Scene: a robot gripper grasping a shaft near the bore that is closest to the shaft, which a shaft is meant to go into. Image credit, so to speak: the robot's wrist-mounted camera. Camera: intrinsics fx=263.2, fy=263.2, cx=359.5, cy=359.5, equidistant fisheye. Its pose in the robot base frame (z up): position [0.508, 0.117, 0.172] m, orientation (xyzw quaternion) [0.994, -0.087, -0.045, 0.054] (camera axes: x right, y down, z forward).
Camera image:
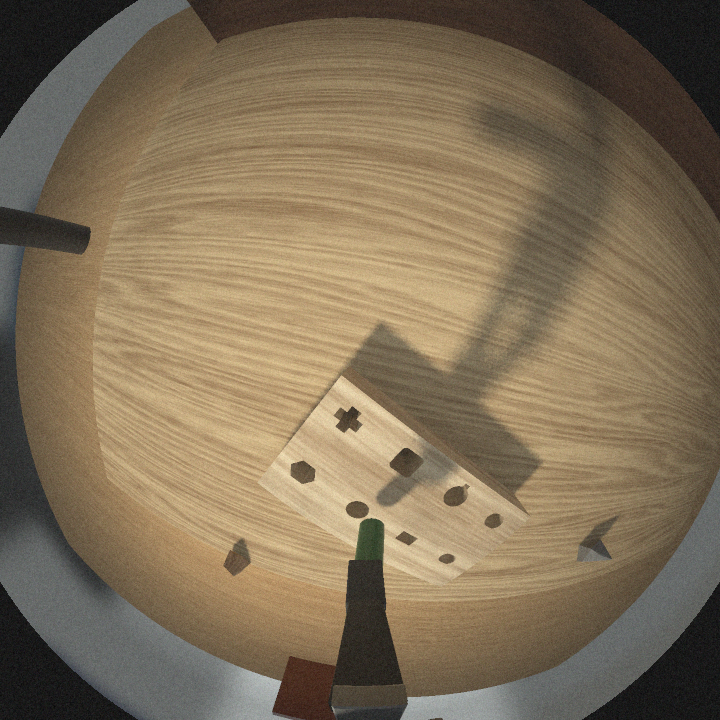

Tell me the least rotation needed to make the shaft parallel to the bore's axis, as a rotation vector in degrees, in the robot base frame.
[-4, 2, 0]
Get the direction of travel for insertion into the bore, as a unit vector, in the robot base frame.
[0.00, 0.00, -1.00]
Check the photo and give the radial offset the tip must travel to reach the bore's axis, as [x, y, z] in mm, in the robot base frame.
[-9.7, 2.0, 0.0]
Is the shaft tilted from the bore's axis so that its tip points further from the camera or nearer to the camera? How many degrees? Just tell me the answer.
nearer, 4 deg
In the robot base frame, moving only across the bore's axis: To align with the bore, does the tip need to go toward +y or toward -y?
+y
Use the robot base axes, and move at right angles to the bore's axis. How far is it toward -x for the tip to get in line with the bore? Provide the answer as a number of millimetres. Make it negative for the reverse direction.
+9.7
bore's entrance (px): (357,510)
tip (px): (372,526)
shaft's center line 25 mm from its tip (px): (369,559)
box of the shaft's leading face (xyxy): [359, 518, 384, 534]
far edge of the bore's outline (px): (356,518)
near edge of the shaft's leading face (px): (373,518)
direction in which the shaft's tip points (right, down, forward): [0.09, -0.19, 0.98]
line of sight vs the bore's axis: 40 deg
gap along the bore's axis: 15.3 mm
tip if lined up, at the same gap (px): (355,525)
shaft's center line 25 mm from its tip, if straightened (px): (369,557)
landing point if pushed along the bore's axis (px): (373,510)
